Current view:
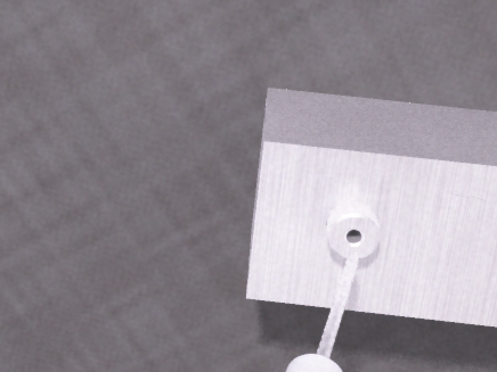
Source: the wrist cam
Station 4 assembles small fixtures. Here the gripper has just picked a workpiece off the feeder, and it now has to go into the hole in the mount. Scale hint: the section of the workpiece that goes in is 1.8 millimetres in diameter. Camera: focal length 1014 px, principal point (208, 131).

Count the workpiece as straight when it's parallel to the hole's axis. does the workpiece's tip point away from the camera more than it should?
yes

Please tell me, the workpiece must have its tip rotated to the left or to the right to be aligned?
To the left.

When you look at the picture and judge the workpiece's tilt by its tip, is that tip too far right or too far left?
The tip is too far right.

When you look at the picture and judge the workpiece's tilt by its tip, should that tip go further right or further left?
The tip should go further left.
